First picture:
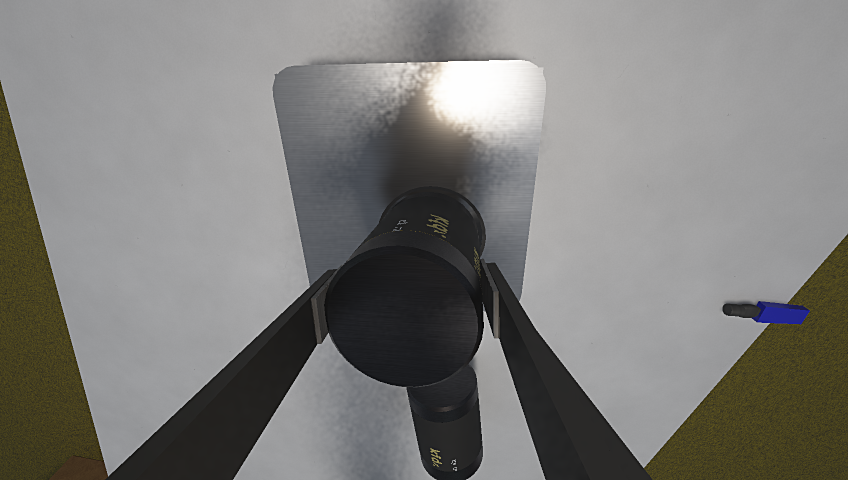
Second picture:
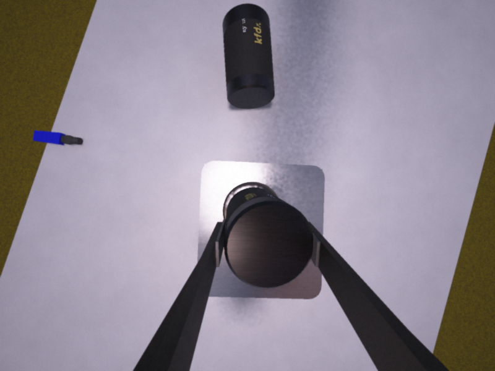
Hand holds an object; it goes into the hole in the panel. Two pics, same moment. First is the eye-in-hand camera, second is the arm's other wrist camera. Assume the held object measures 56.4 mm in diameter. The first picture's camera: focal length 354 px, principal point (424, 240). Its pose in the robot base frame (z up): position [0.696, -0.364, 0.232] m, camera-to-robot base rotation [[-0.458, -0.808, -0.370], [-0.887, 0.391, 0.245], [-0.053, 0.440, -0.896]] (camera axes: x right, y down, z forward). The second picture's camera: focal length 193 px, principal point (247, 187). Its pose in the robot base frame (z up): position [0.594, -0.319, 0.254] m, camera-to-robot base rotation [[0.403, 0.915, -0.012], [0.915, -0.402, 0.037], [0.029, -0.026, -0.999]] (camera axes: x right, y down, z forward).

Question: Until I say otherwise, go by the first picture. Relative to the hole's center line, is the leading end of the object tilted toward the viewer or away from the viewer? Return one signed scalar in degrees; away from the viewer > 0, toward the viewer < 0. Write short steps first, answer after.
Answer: If it were straight, the object would be seen about 26° from end-on
It's seen about 20° from end-on
Its tail end leans 26 - 20 = 6° toward the viewer, so its leading end points away from the viewer
Answer: 6
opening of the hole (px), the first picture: (431, 238)
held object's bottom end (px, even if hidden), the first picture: (430, 238)
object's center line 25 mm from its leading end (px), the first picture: (424, 254)
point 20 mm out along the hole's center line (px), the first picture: (429, 254)
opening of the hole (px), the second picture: (252, 210)
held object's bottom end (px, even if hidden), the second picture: (252, 213)
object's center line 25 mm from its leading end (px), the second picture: (255, 219)
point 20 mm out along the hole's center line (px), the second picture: (253, 212)
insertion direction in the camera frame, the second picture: [-0.03, 0.03, 1.00]
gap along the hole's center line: 4.4 mm
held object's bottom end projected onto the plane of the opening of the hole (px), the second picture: (252, 212)
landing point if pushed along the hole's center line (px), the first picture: (430, 235)
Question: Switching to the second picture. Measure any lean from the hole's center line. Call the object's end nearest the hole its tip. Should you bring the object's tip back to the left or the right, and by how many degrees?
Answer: The right, 4°
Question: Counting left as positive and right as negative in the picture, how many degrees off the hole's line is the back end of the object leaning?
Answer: -4°
